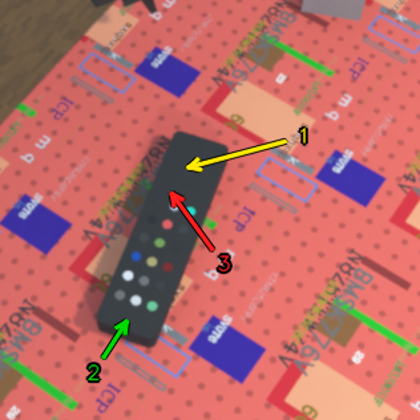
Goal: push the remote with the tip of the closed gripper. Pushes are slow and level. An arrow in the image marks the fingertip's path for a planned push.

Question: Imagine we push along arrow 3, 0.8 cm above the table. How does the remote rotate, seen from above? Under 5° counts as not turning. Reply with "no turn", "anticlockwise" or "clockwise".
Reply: anticlockwise
